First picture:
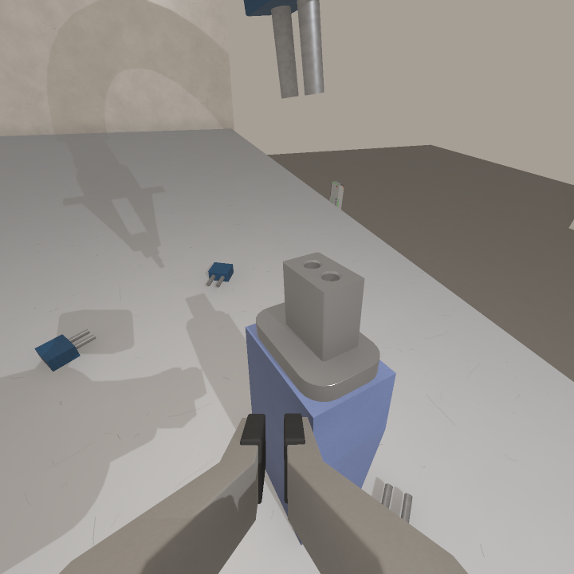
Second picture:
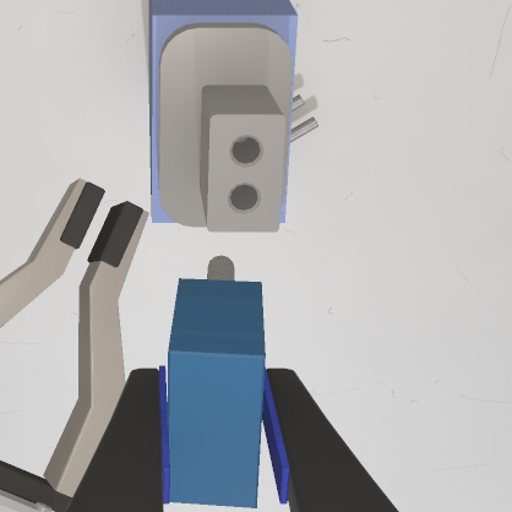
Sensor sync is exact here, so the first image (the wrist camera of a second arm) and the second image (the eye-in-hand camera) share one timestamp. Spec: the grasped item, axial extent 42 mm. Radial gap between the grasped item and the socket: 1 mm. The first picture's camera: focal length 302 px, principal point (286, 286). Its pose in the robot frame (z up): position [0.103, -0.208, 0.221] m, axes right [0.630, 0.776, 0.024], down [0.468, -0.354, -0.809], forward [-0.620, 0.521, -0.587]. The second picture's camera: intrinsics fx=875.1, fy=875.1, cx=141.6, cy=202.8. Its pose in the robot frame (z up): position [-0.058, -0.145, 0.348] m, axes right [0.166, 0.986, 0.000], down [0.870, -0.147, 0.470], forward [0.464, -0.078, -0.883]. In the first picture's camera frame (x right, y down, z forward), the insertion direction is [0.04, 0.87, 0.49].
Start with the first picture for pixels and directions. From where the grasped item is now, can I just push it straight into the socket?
No. Tilt the grasped item's tail end 4.9 degrees right and 3.4 degrees away from the camera, pivoting on its tip. Shift the grasped item 0.006 m right and 0.010 m away from the camera. Then push it straight in.
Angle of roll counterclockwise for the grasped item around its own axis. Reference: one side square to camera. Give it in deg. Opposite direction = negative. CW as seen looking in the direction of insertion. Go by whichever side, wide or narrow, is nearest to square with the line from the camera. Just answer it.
32.0
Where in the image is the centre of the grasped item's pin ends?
(301, 95)
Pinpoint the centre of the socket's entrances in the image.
(321, 269)
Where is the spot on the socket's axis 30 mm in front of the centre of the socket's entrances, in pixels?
(322, 187)
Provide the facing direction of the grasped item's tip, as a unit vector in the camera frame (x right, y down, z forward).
[0.13, 0.84, 0.53]
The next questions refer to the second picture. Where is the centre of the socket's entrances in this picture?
(245, 175)
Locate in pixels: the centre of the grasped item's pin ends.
(220, 297)
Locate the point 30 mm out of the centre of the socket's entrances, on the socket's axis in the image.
(261, 221)
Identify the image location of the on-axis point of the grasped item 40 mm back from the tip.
(214, 426)
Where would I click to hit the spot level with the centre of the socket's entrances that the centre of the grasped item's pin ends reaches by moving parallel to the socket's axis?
(201, 193)
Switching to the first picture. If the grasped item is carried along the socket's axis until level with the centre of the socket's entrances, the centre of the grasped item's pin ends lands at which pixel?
(303, 282)
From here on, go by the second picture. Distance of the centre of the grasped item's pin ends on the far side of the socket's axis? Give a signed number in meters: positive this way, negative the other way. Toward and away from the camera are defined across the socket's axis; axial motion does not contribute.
0.002
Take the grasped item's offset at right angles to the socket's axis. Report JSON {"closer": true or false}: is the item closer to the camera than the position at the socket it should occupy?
{"closer": false}
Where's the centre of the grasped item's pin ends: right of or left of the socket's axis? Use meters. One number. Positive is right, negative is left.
-0.011
